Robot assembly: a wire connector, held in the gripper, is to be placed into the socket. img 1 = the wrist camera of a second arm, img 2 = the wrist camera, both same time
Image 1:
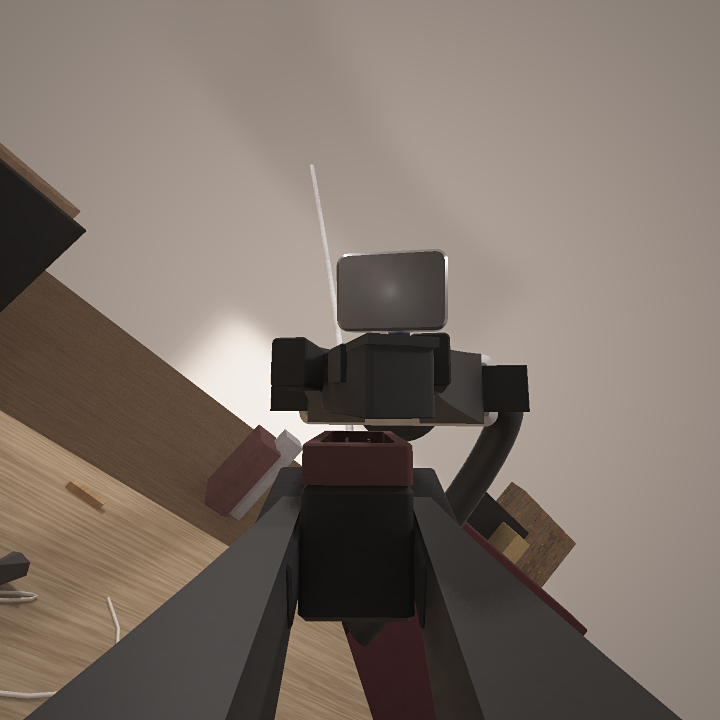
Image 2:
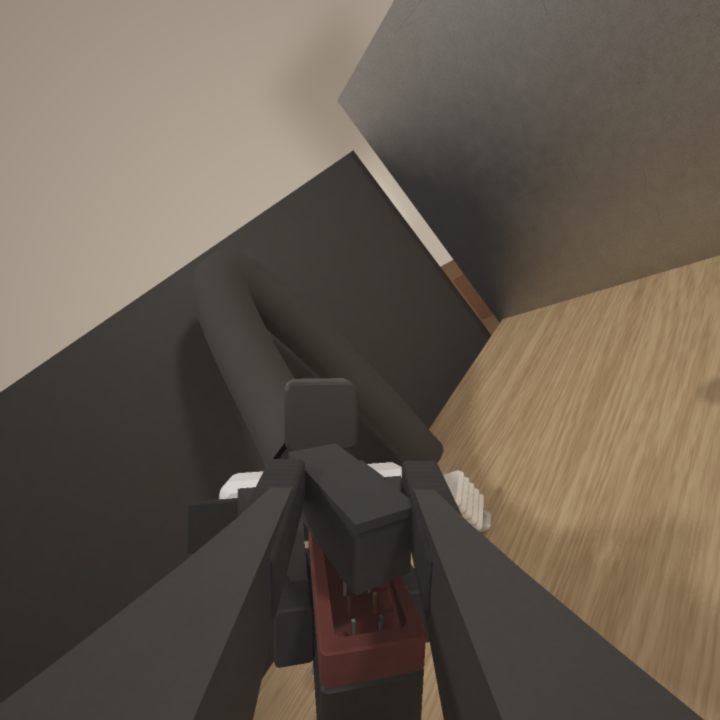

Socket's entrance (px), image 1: (357, 435)
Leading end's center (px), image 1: (368, 414)
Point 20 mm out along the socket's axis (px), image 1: (358, 355)
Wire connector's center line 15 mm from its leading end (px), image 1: (368, 351)
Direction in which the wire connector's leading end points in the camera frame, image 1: [-0.01, 0.99, -0.10]
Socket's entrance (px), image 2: (355, 561)
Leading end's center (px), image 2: (343, 534)
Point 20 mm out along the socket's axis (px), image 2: (356, 486)
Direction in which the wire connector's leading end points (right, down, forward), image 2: [-0.01, 0.99, 0.13]
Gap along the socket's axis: 5.3 mm
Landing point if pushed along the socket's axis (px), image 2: (342, 552)
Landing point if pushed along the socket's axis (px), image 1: (368, 436)

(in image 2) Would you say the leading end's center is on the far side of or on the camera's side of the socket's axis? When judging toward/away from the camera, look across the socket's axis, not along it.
Far side

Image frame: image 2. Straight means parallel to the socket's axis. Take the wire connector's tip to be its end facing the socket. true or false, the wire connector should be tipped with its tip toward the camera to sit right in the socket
false

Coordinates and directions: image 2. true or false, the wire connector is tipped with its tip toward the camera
true

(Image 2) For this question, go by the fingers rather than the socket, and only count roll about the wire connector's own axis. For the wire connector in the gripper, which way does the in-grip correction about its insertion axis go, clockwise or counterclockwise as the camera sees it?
clockwise

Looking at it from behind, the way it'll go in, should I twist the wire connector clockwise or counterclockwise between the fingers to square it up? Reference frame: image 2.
clockwise

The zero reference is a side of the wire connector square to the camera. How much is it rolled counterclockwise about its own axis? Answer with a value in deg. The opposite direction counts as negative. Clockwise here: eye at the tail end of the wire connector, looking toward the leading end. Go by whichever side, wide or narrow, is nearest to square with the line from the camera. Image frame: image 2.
27

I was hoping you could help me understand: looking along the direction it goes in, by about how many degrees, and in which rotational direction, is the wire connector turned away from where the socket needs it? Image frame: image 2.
18° counterclockwise

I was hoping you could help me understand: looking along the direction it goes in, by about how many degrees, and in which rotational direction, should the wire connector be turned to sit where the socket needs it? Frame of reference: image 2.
18° clockwise

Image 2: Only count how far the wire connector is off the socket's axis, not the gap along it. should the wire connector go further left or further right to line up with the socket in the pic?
further right

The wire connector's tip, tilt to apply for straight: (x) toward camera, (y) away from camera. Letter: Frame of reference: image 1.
x

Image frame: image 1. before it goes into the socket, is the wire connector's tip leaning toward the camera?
no
